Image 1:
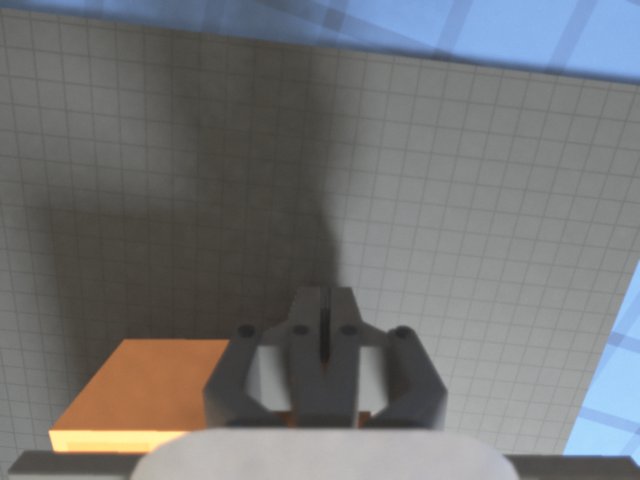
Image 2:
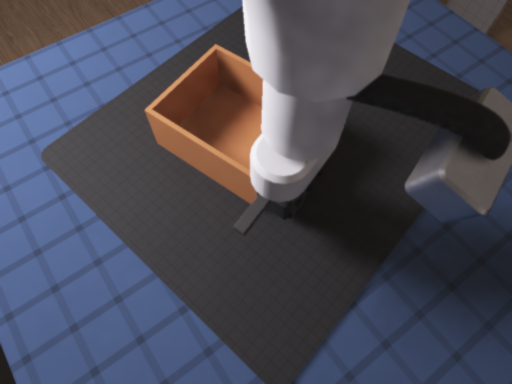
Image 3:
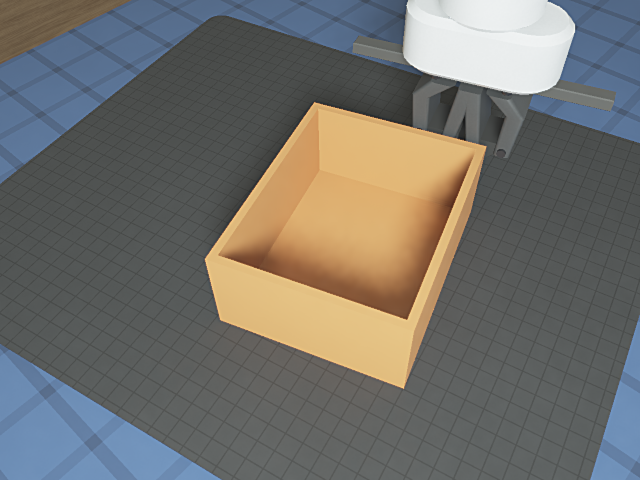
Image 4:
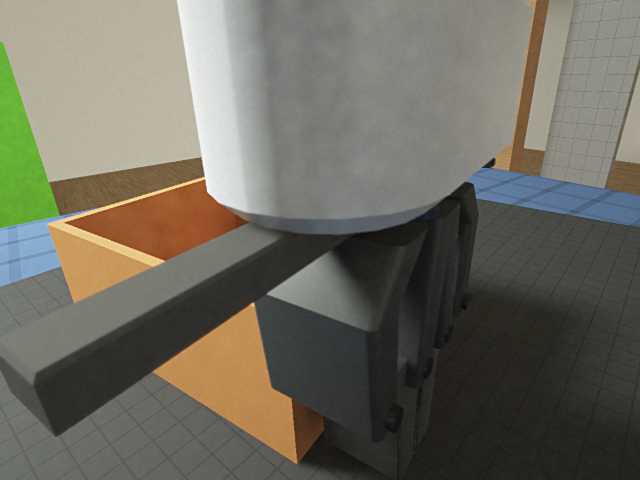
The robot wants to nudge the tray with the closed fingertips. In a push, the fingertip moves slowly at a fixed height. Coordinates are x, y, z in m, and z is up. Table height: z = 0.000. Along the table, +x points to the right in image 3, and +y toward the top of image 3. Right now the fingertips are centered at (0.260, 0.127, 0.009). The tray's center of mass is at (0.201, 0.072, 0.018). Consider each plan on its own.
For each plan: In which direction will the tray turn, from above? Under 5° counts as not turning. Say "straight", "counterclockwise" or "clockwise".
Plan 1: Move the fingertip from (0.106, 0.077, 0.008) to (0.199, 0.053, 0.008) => counterclockwise
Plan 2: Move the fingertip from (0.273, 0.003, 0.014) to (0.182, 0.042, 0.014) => clockwise
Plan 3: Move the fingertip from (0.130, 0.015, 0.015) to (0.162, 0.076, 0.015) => clockwise
